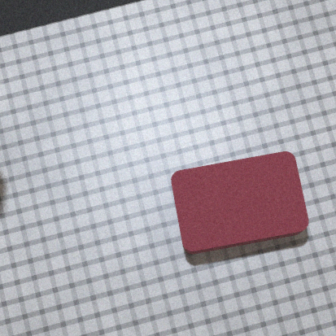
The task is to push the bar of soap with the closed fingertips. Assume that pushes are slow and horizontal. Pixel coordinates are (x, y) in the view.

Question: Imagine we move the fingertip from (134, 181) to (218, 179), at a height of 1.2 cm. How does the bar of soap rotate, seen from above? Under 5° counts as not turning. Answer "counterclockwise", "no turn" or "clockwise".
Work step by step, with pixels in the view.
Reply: In the view, it goes mostly right.
The center of mass is at (238, 203).
The push's line passes above the center of mass.
Pushing right, above the center of mass, turns it clockwise.
Answer: clockwise
